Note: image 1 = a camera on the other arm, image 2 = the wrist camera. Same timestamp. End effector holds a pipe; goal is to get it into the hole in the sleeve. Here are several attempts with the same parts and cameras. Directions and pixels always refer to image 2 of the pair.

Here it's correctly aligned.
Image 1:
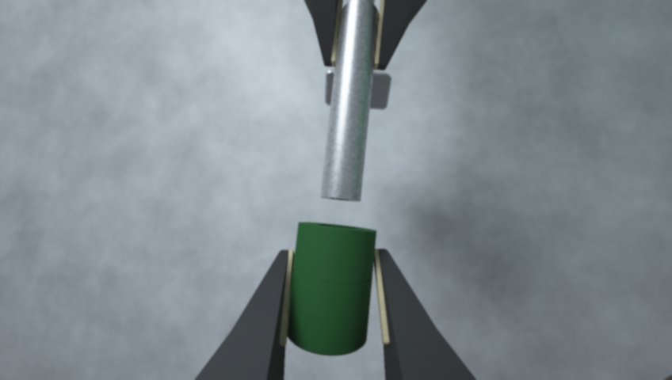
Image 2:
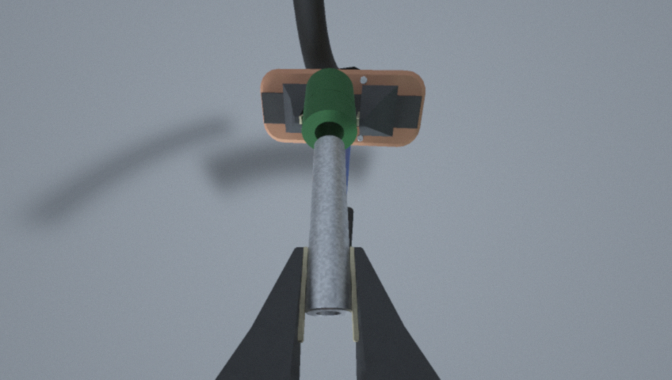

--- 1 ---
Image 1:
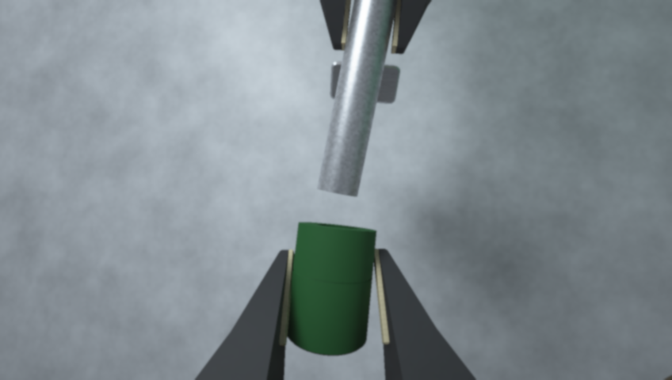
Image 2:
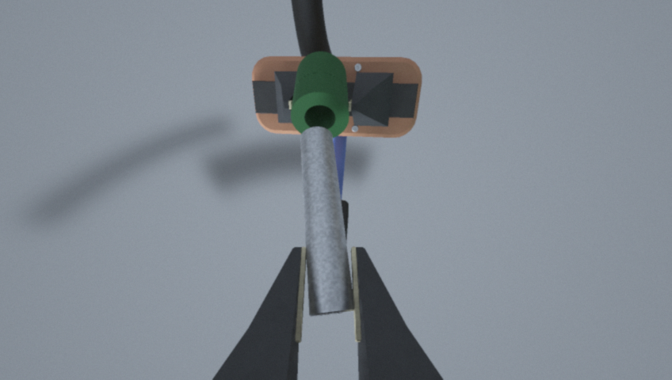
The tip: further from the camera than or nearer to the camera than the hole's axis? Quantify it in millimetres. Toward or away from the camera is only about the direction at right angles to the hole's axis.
Further, 1.7 mm
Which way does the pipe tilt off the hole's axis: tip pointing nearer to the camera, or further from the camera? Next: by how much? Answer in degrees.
Nearer, 7 deg
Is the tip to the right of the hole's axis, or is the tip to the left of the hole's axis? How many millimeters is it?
Left, 1.3 mm
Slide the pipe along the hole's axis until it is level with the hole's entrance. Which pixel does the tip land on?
(317, 121)
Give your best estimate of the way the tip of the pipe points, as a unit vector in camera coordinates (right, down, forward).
[-0.11, -0.88, 0.47]

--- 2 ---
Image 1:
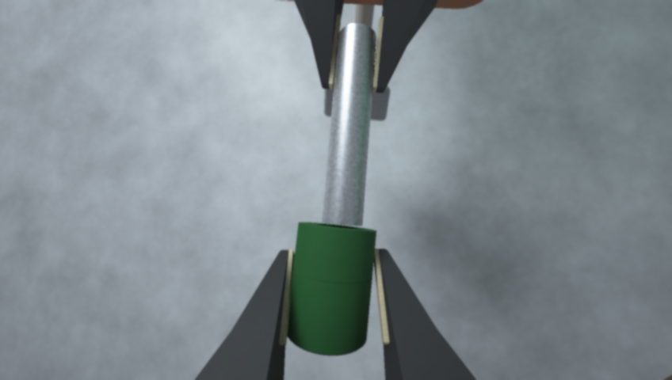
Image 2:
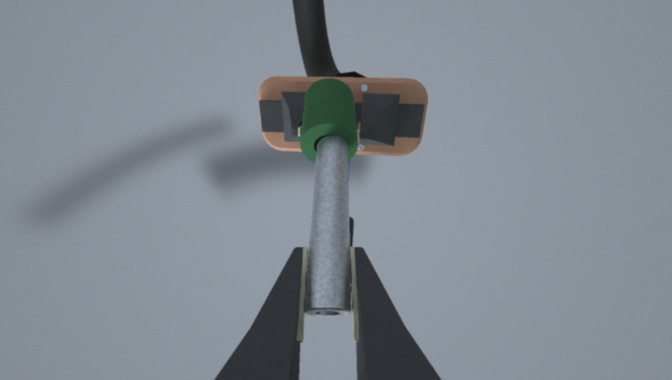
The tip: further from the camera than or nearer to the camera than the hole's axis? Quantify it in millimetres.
Nearer, 0.6 mm
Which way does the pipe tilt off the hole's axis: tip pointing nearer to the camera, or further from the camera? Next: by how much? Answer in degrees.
0 deg
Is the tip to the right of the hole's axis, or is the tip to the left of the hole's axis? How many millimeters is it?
Right, 1.6 mm
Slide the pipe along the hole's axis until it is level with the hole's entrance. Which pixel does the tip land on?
(332, 145)
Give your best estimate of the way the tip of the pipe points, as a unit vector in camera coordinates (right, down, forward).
[0.01, -0.82, 0.58]
